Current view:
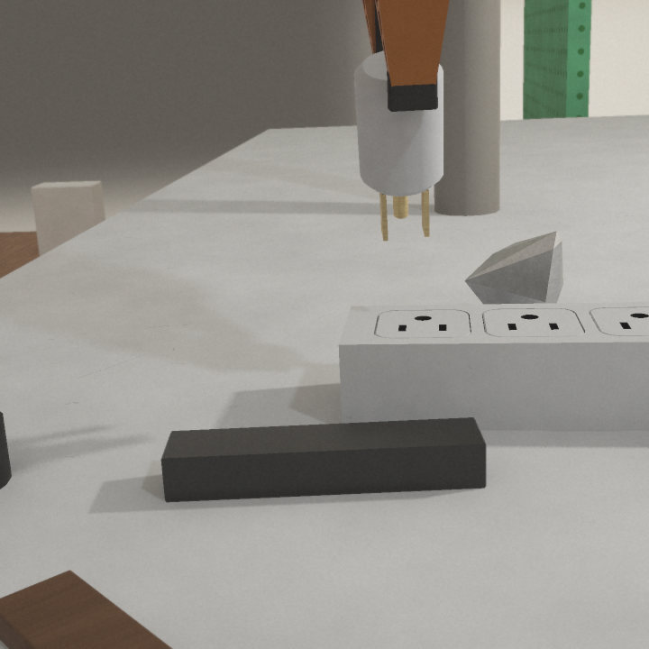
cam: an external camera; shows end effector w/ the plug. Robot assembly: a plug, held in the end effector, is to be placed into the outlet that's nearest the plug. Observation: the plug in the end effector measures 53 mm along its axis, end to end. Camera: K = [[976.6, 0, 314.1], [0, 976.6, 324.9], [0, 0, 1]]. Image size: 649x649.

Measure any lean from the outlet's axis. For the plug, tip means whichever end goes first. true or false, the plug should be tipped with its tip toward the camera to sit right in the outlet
true

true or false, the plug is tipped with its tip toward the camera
false

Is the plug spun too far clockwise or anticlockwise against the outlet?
anticlockwise

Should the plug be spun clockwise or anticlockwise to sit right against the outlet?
clockwise
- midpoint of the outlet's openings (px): [422, 323]
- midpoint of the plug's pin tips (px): [403, 225]
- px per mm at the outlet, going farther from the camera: 0.9

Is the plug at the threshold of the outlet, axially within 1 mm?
no
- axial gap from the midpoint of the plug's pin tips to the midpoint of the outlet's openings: 32 mm
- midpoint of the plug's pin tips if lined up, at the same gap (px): [421, 225]
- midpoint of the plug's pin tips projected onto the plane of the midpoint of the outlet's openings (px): [405, 323]
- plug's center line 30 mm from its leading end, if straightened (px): [401, 128]
